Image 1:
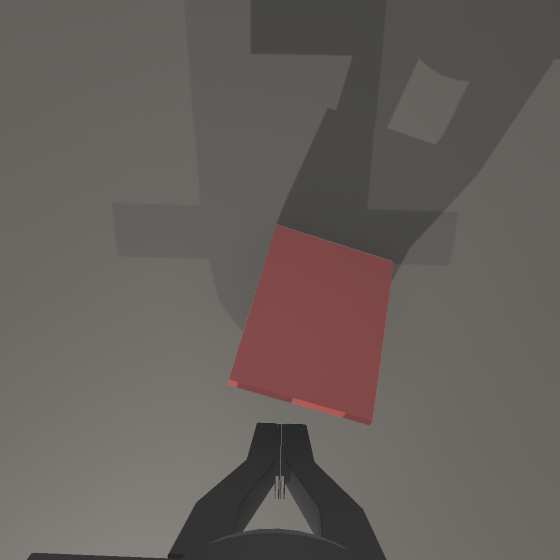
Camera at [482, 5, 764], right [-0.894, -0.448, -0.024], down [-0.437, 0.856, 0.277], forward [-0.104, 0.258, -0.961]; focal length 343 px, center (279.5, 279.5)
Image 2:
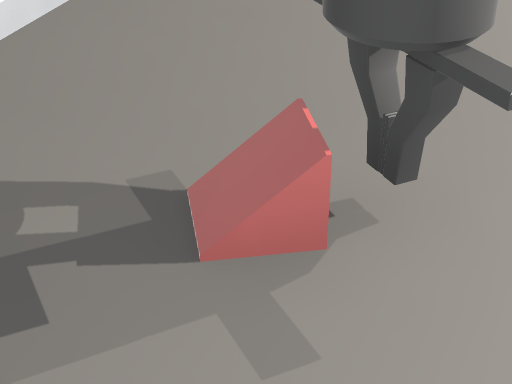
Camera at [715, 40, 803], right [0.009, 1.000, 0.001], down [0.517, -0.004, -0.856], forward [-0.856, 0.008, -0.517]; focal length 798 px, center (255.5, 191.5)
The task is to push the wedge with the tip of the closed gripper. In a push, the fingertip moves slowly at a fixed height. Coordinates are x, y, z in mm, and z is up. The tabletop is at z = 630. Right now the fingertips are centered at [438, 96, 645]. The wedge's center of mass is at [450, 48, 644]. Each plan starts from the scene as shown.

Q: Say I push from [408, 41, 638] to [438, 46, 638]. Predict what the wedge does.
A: It slides along with almost no turn.

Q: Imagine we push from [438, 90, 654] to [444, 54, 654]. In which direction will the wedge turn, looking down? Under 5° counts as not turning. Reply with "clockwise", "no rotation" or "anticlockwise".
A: anticlockwise

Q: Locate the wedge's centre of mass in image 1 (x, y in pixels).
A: [311, 325]

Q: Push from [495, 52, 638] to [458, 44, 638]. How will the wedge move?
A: It slides, and turns clockwise by about 15° (seen from above).

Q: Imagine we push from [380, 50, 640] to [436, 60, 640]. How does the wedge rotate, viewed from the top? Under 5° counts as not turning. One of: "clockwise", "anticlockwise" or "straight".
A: clockwise

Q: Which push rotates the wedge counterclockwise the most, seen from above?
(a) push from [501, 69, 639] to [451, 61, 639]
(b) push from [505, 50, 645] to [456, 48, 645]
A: (a)

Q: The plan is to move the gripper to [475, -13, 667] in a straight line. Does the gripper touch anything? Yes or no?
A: Yes
